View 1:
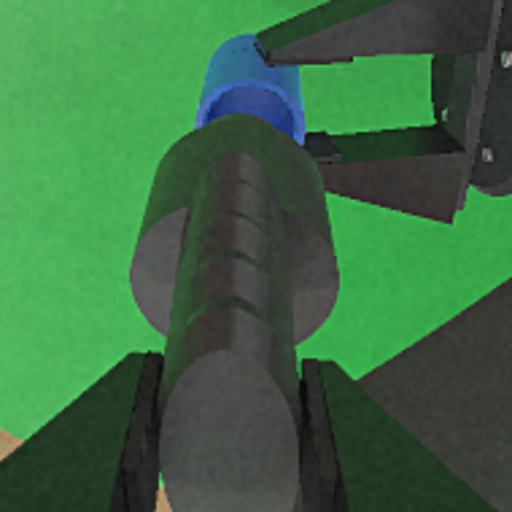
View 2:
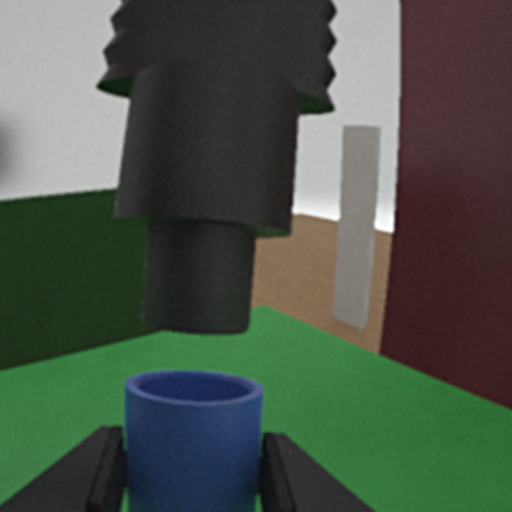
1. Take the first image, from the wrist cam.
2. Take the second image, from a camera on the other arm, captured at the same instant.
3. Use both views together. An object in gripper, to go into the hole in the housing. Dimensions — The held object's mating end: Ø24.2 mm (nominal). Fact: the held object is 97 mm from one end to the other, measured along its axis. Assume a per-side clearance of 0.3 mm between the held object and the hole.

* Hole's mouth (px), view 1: [249, 130]
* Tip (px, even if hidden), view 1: [240, 153]
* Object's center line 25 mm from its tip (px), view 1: [237, 206]
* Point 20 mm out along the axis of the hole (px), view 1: [248, 167]
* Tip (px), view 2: [195, 327]
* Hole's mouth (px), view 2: [194, 384]
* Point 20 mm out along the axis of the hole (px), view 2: [198, 294]
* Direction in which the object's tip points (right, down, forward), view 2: [-0.08, 1.00, -0.04]
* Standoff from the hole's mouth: 12.7 mm
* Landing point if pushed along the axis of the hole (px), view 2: [192, 382]
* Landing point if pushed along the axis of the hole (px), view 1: [241, 131]
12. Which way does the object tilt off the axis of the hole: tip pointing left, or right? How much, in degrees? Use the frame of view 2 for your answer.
Left, 1°
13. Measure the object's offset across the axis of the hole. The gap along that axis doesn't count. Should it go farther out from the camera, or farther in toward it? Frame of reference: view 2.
Farther in toward the camera, 2.2 mm.
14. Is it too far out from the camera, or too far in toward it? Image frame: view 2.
Too far out from the camera, 2.2 mm.
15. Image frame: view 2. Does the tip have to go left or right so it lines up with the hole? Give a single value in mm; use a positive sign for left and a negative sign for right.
-0.3
